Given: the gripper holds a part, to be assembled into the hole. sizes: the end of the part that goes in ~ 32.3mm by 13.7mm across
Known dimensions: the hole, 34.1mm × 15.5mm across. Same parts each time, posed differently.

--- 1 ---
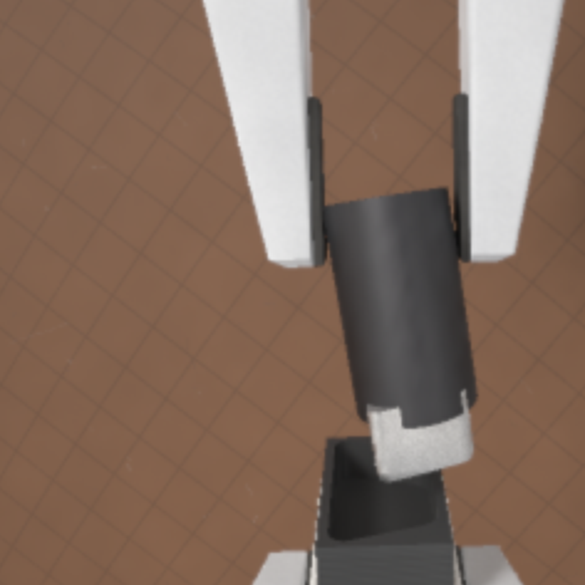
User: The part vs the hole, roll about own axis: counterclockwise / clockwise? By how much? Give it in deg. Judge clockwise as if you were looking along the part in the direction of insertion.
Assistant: 0.0°
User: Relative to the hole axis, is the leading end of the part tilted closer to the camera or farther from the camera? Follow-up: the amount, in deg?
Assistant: closer, 7.6°
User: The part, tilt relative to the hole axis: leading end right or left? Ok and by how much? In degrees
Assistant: right, 7.7°
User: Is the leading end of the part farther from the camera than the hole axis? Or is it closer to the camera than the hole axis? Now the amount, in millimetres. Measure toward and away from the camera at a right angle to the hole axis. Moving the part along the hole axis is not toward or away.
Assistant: farther, 2 mm
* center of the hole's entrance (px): [382, 484]
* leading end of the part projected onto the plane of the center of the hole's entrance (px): [423, 477]
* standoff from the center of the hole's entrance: 6 mm

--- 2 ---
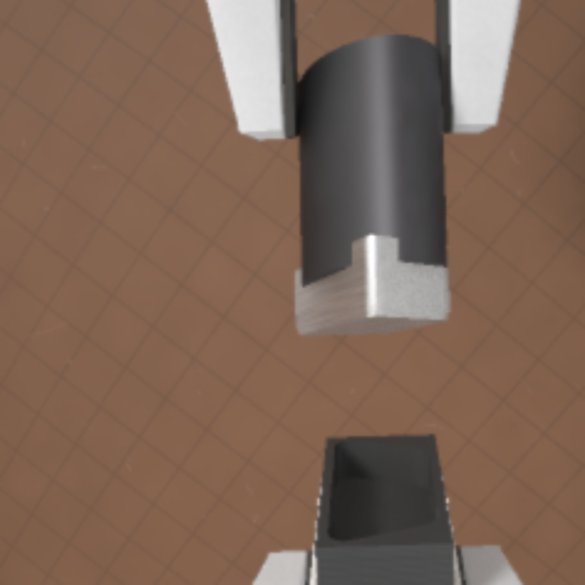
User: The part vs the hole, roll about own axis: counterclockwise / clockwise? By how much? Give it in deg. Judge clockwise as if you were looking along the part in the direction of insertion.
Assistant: counterclockwise, 22.2°
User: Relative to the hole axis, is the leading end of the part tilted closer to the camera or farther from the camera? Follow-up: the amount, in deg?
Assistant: closer, 20.9°
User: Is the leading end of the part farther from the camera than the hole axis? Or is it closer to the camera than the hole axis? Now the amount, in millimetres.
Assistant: closer, 1 mm
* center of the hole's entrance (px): [382, 484]
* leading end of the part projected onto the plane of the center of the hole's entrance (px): [378, 485]
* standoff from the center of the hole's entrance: 25 mm
